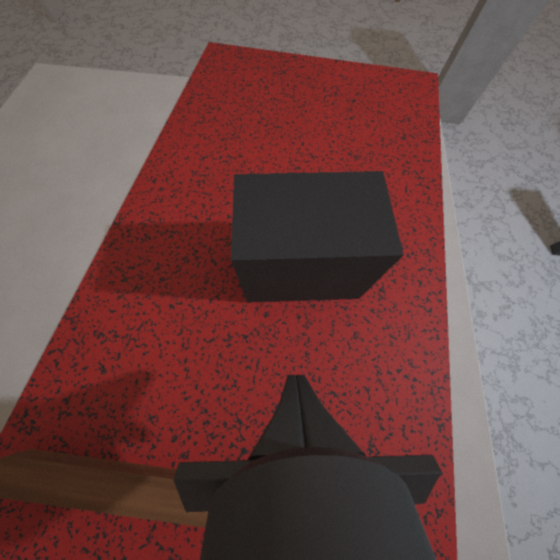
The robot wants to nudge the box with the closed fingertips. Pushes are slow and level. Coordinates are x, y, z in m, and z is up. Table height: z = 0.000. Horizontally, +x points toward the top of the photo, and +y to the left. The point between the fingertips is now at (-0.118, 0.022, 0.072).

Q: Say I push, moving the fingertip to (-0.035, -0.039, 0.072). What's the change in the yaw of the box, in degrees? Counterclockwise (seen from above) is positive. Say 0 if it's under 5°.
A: 16

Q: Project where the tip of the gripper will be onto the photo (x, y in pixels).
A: (387, 239)

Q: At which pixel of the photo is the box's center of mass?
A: (305, 245)

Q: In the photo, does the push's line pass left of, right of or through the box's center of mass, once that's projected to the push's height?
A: Right of it

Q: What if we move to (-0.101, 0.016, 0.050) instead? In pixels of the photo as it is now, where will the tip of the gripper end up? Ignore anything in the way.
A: (302, 348)

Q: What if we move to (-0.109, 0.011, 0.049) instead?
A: (311, 362)
